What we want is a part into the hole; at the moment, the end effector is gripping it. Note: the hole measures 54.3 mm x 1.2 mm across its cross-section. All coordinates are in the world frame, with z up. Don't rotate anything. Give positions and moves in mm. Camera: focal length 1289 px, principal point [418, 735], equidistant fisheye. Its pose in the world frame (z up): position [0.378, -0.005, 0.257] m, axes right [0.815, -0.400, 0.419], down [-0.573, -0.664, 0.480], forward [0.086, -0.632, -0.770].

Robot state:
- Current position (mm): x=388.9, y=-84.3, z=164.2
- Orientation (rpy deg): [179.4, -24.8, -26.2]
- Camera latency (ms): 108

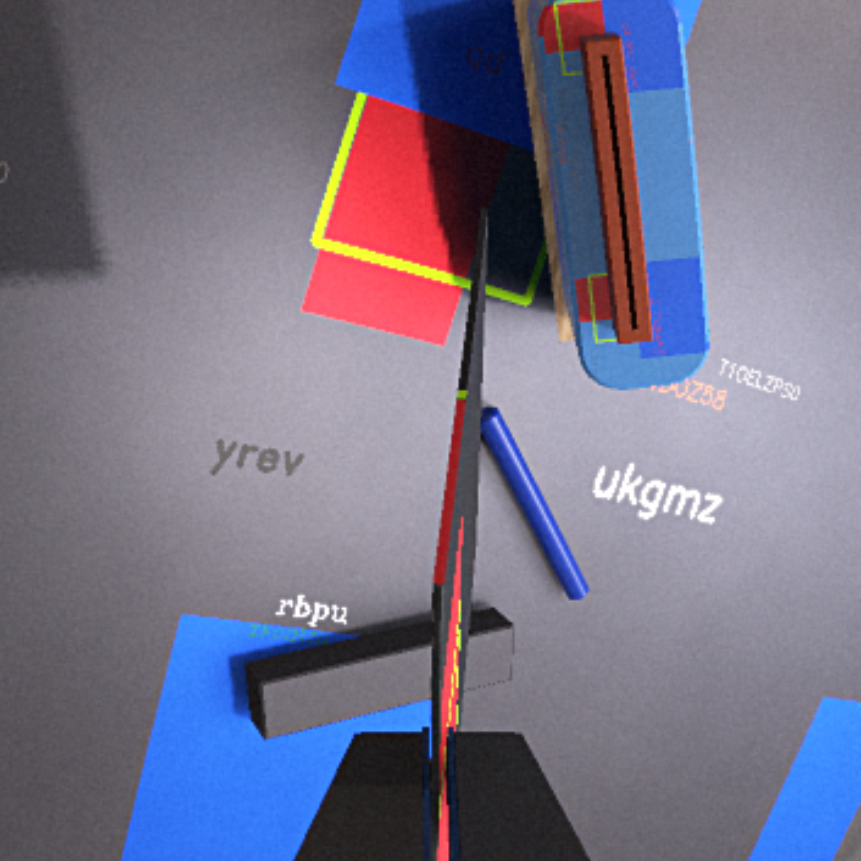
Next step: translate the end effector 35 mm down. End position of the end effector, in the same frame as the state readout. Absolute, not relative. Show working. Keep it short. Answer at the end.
Now at x=388.9, y=-84.3, z=164.2
Move by x=0.0, y=0.0, z=-35.0
x: 388.9 + 0.0 = 388.9
y: -84.3 + 0.0 = -84.3
z: 164.2 - 35.0 = 129.2
So: x=388.9, y=-84.3, z=129.2

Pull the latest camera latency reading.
108 ms

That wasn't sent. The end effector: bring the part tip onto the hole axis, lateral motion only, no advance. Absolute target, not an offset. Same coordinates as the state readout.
x=416.3, y=-82.2, z=177.2
